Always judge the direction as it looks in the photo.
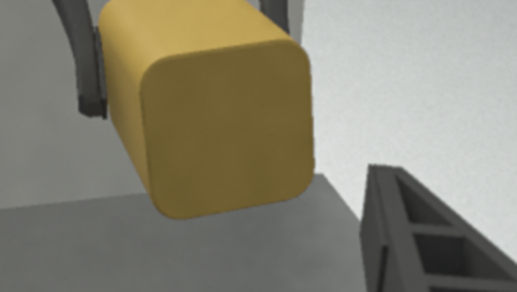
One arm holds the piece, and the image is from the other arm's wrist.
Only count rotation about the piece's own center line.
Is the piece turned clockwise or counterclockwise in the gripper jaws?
counterclockwise
